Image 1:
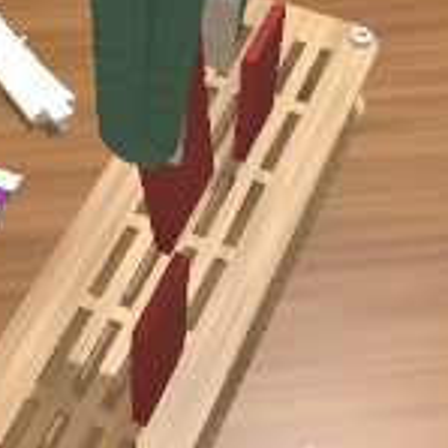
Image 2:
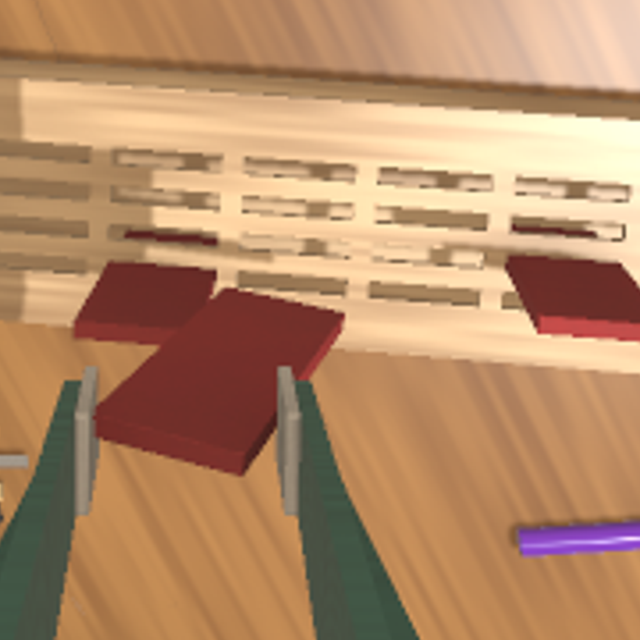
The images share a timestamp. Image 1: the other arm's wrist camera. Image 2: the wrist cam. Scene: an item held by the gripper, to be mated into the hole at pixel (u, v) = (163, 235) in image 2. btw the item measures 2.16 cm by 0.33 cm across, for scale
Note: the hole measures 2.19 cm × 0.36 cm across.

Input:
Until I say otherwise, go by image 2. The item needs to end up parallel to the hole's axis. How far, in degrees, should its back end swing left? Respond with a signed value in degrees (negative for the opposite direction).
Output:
-13.2
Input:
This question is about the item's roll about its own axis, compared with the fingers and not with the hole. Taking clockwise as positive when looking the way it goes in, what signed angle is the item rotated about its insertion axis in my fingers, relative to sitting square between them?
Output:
6.1°
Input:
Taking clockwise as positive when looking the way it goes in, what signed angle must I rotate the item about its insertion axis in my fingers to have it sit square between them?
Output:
-6.1°
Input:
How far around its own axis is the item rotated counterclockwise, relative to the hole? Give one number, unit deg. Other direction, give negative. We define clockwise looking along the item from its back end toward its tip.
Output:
-3.5
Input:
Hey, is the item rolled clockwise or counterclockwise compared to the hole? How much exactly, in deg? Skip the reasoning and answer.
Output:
3.5° clockwise
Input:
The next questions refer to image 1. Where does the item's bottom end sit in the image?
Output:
[185, 211]
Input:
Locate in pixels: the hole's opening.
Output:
[127, 370]
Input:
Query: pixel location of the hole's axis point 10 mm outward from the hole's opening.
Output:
[126, 347]
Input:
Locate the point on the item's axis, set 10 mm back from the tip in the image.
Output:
[182, 190]
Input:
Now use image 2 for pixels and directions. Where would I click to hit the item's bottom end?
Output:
[283, 307]
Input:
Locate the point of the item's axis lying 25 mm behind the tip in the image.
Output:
[241, 356]
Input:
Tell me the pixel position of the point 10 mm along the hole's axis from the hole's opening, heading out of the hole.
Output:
[156, 250]
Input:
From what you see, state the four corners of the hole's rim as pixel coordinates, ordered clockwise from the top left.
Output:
[109, 223], [218, 231], [217, 248], [108, 240]
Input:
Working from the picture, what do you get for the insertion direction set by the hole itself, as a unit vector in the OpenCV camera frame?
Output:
[0.09, -0.20, 0.98]
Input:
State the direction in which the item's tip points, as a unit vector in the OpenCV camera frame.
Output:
[0.32, -0.17, 0.93]
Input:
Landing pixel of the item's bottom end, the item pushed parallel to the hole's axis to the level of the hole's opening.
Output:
[288, 258]
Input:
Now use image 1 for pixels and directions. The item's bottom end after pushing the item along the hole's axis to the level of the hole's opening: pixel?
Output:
[182, 289]
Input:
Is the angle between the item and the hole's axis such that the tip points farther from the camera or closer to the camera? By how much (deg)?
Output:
12.3° farther
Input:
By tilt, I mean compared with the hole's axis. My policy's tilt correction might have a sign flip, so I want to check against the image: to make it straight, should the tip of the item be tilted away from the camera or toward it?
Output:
The tip should be tilted toward the camera.
